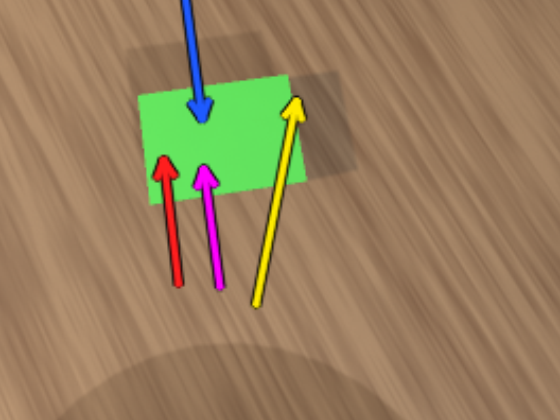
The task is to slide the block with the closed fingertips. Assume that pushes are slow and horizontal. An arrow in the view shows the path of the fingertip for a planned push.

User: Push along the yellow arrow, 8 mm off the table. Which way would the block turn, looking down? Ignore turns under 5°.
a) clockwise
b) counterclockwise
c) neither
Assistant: b
